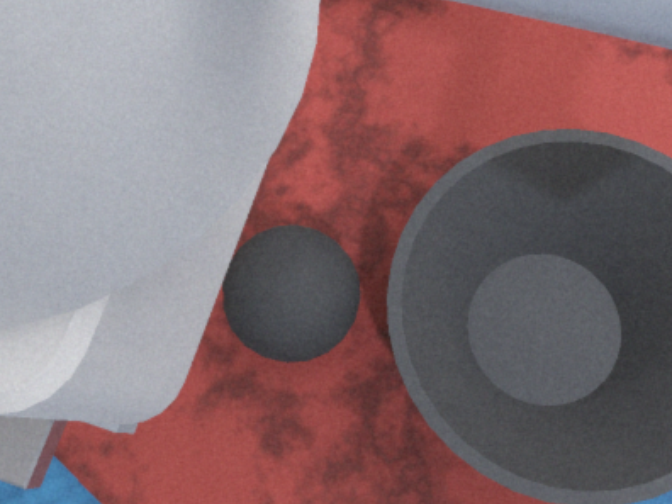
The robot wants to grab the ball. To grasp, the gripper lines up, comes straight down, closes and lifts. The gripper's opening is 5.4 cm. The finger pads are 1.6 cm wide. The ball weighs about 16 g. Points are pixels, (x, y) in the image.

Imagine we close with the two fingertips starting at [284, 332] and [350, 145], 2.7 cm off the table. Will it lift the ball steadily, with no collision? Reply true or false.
false
